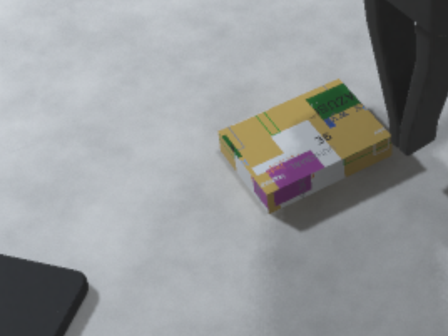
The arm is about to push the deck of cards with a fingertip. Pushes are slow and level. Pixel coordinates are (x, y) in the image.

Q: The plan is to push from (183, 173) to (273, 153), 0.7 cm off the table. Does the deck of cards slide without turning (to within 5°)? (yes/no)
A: yes
